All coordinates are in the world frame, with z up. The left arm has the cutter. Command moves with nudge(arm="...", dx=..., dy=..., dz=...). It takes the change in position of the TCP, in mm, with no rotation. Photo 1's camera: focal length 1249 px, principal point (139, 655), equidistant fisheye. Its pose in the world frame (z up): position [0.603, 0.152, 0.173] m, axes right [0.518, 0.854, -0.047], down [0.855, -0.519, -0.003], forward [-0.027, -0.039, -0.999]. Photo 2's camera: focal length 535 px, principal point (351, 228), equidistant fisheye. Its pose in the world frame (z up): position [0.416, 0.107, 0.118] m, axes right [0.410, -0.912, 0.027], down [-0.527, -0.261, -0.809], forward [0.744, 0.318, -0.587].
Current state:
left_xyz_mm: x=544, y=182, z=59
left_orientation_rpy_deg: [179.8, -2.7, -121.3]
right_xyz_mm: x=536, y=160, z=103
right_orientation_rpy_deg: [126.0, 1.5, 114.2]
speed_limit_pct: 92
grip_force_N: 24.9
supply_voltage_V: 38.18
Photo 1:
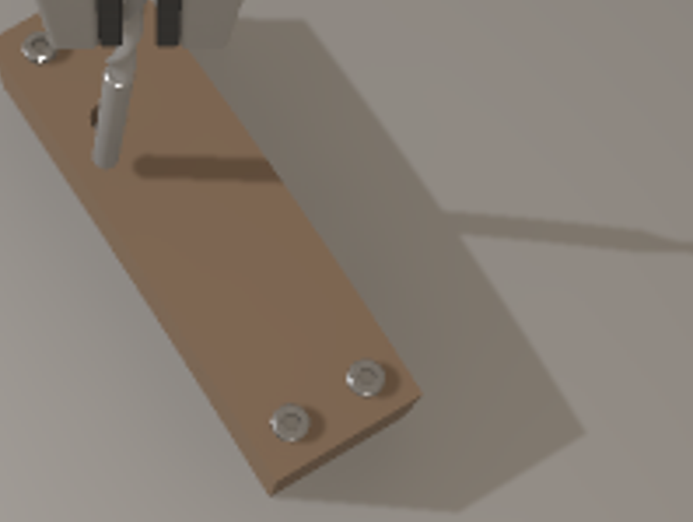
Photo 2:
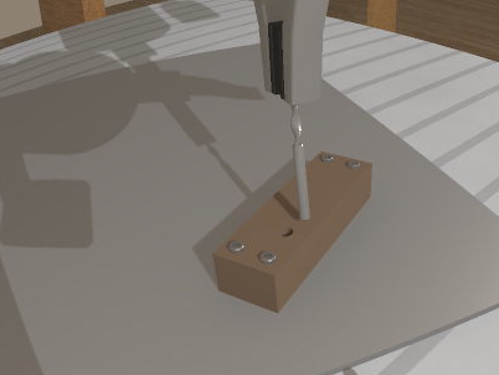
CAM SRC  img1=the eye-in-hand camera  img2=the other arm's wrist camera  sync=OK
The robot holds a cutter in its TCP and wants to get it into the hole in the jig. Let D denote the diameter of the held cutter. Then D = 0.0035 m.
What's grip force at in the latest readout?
24.9 N
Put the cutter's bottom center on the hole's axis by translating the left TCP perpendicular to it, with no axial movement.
nudge(arm="left", dx=-6, dy=4, dz=0)
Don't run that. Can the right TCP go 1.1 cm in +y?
nudge(arm="right", dx=0, dy=11, dz=0)
